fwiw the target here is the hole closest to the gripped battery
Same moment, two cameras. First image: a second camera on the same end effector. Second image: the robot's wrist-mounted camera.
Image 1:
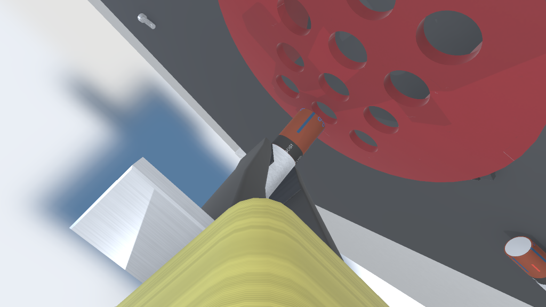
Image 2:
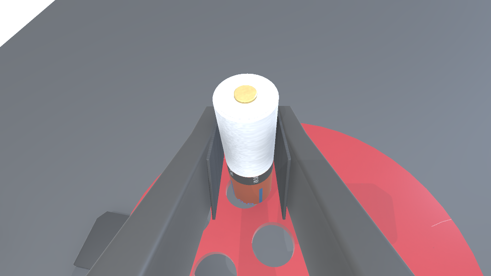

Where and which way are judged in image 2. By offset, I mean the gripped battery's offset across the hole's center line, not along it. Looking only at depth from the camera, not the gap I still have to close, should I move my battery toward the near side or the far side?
Toward the far side.
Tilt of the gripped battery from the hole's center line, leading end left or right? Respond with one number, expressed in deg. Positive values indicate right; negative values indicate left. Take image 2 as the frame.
1.2
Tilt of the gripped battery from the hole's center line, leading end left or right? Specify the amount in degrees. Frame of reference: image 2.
right, 1.2°
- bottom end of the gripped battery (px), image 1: [312, 119]
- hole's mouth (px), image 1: [324, 113]
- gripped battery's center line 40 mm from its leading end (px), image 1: [275, 163]
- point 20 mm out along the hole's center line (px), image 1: [306, 133]
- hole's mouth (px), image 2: [244, 190]
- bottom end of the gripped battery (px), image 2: [251, 185]
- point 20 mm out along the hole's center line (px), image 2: [243, 174]
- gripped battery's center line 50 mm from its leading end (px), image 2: [248, 132]
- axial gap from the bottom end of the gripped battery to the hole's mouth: 10.4 mm
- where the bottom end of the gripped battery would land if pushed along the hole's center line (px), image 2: [251, 193]
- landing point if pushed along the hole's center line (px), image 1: [321, 108]
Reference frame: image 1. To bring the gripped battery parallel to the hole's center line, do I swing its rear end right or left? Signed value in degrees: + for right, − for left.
-1.1
